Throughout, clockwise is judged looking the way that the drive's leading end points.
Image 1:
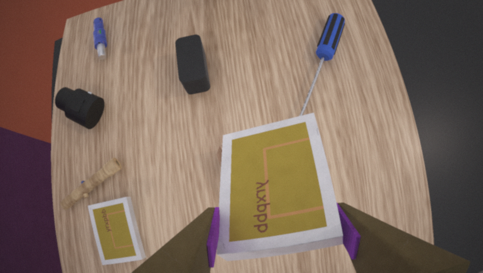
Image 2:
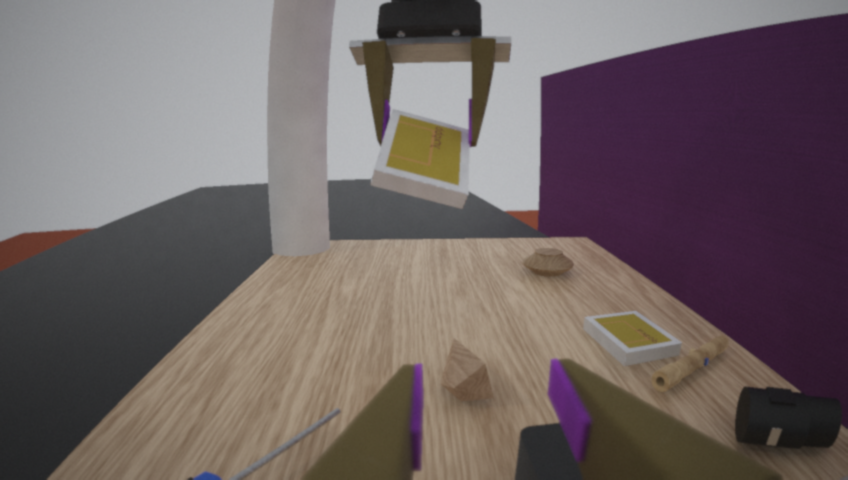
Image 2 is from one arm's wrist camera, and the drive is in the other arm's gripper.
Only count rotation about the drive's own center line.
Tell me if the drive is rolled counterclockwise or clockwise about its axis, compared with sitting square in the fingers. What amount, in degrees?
counterclockwise, 18.3 degrees

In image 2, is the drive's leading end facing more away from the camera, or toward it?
toward
